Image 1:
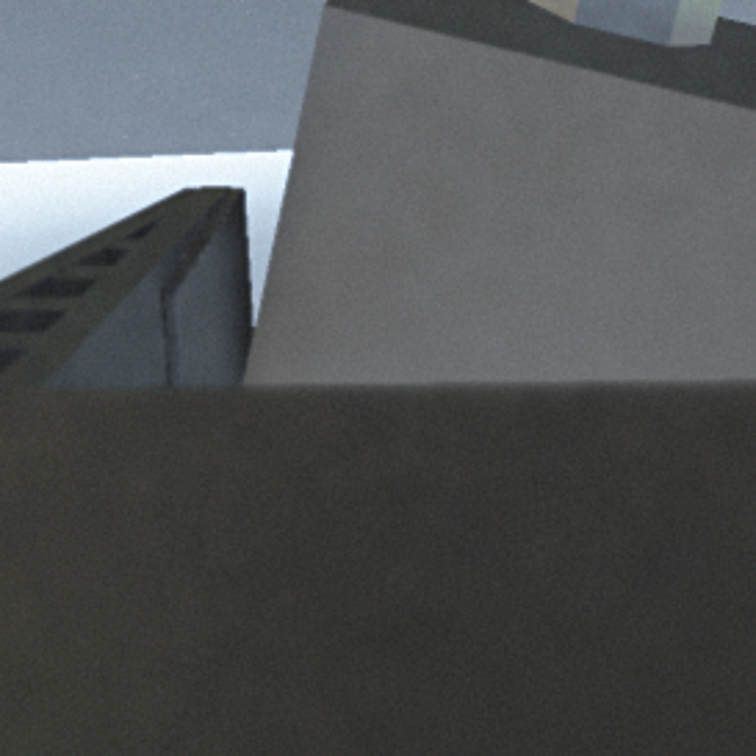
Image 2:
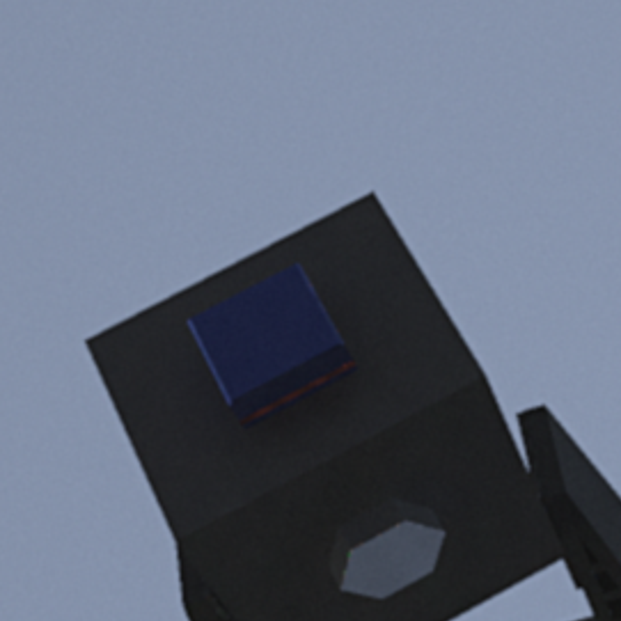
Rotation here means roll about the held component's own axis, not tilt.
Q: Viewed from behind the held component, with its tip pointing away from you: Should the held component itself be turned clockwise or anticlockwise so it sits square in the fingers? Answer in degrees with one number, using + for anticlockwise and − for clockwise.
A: 15

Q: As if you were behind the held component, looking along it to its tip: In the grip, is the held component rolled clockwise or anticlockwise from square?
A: Clockwise

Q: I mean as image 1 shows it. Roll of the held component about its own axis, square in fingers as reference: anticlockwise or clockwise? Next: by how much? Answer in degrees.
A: 15° clockwise
